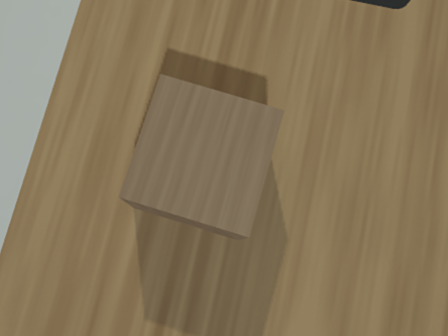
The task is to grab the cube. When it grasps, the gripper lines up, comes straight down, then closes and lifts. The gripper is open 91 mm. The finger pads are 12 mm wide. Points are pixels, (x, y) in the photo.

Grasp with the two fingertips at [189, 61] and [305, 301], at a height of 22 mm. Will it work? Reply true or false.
false
